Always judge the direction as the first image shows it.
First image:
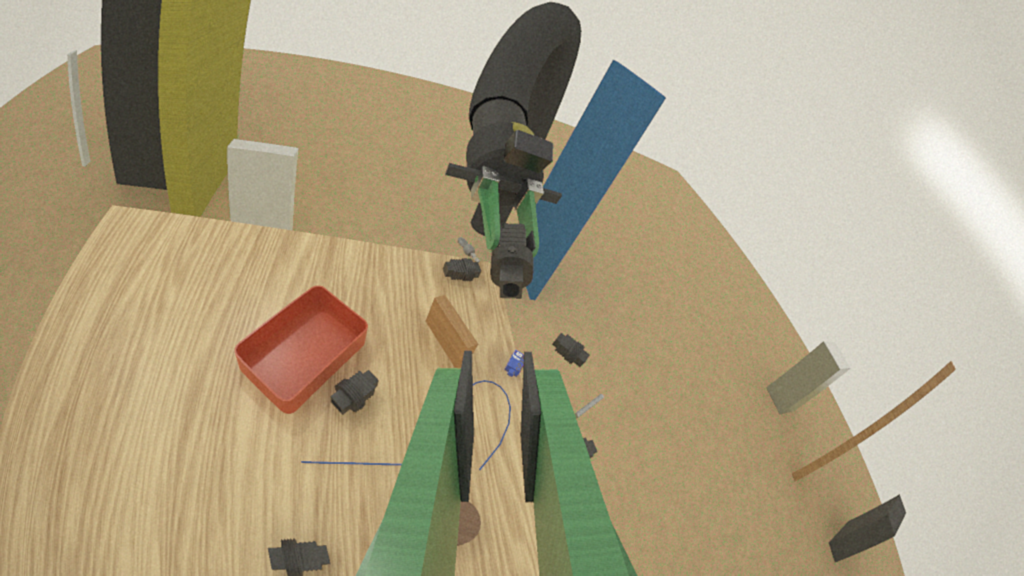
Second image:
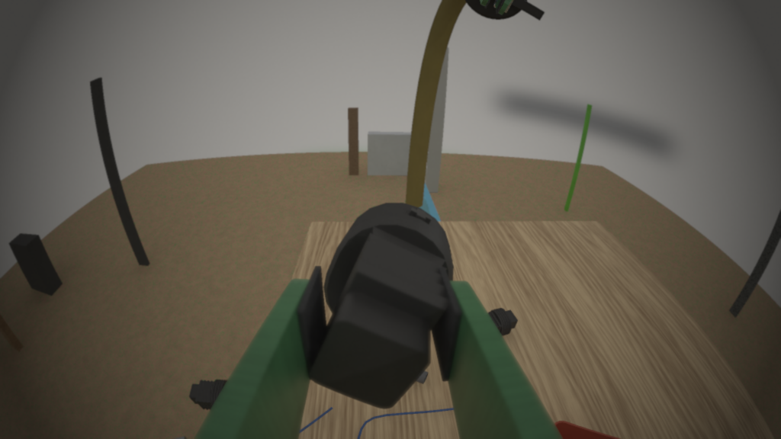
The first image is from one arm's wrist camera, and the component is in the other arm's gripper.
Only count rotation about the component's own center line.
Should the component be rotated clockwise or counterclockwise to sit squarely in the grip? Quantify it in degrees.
clockwise, 23 degrees
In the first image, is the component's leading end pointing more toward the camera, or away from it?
toward
